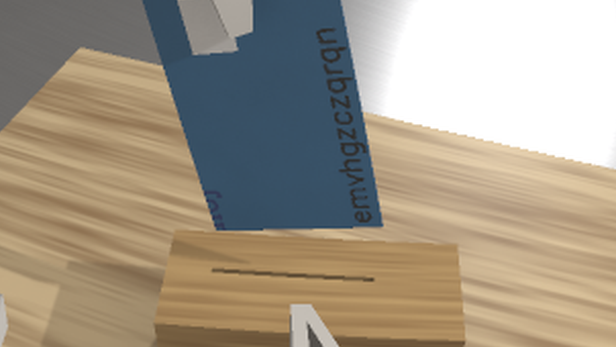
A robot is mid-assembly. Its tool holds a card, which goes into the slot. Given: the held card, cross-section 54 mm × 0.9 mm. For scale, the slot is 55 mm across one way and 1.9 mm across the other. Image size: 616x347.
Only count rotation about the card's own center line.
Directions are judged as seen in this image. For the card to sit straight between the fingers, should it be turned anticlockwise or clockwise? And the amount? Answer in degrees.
Anticlockwise, 30.0 degrees
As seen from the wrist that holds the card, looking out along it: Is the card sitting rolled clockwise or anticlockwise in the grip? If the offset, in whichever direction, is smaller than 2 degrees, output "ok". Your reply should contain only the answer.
Clockwise
